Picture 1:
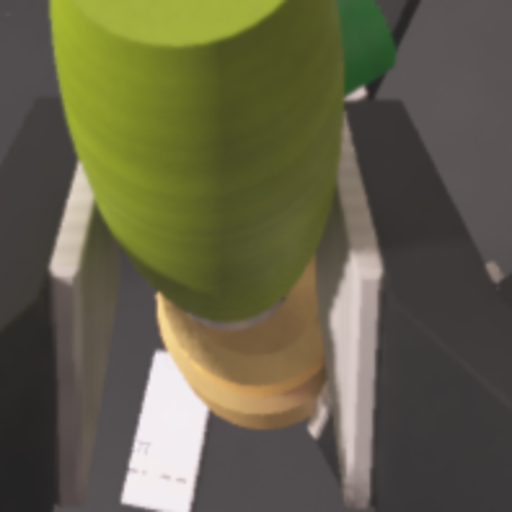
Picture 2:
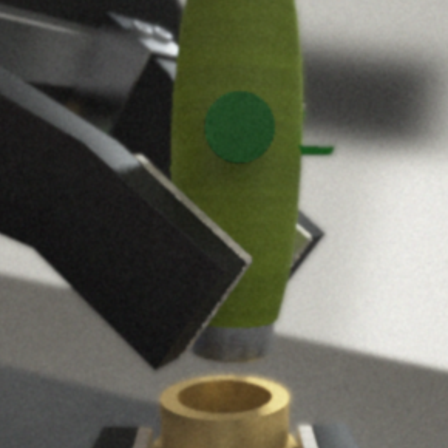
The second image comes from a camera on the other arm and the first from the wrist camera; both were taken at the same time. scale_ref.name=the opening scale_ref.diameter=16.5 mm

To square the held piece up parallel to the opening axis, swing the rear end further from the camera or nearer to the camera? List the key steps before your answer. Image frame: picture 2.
If it were straight, the held piece would be seen about 75° from end-on
It's seen about 72° from end-on
Its rear end leans 75 - 72 = 3° nearer to the camera, so its tip points further from the camera
=> further

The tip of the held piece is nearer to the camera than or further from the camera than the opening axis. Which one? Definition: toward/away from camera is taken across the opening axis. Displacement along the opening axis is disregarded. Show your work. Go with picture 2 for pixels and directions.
Picture 2: tip at [231, 349], opening at [224, 395]
Picture 1: tip at [230, 255], opening at [254, 273]
Let g be the gap along the axis, d the offset away from picture 2's camera, and s the offset to the right in picture 2
s ≈ 1.3 mm
In picture 2 it looks 7.7 mm out along the axis: 0.94 g + 0.33 d = 7.7
In picture 1 it looks -2.3 mm across the axis (right is positive): -0.94 d - 0.34 s = -2.3
Solving: g = 7.5 mm, d = 2.0 mm
=> further

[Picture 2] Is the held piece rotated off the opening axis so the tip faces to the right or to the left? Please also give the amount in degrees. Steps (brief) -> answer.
Tip at [231, 349]
50 mm back along its center line: [239, 54]
If it were straight, that would be at [229, 57]
The difference has a component of 9.5 px to the right
At about 6.01 px/mm, that's 9.5 / 6.01 = 1.6 mm
Its rear end leans asin(1.6 / 50) = 2° that way, so its tip points to the left
=> left, 2°

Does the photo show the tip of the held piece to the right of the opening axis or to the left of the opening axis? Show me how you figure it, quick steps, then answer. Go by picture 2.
Tip at [231, 349], opening at [224, 395]
Gap along the axis ≈ 7.5 mm
Pushed straight in, it lands at [231, 391]
Its miss has a component of 7.2 px to the right
Scale that way ≈ 5.72 px/mm
Offset = 7.2 / 5.72 = 1.3 mm
=> right
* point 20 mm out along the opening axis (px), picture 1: [244, 222]
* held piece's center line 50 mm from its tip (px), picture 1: [197, 26]
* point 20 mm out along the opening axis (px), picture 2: [223, 280]
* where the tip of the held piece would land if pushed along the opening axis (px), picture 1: [234, 273]

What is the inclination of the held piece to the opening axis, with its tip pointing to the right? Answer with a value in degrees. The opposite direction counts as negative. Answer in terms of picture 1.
-1
